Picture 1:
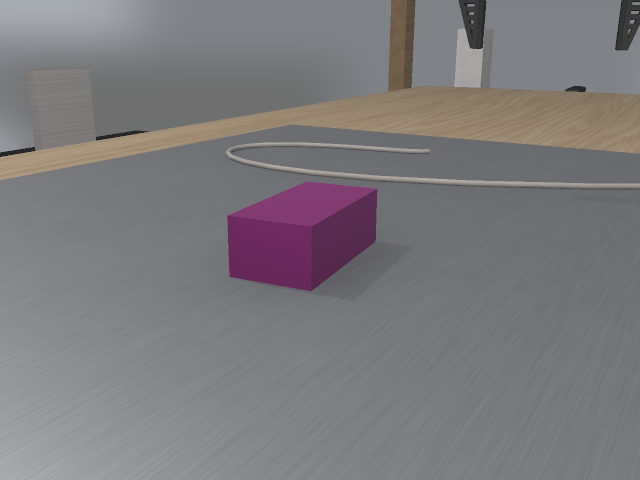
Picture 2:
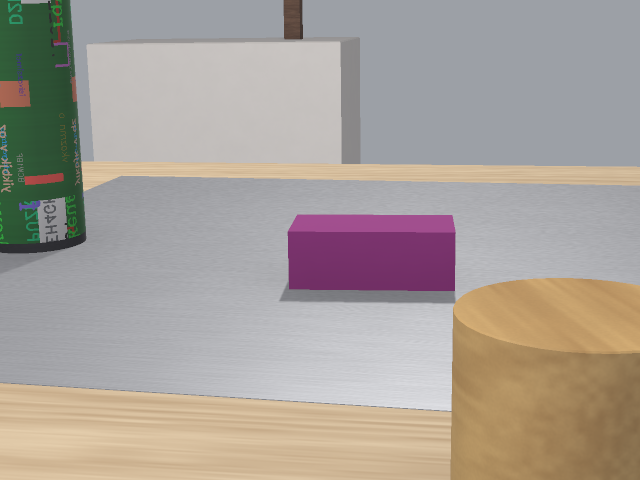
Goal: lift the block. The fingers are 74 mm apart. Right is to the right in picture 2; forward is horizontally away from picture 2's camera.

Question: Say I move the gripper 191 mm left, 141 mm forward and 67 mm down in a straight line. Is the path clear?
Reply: No.
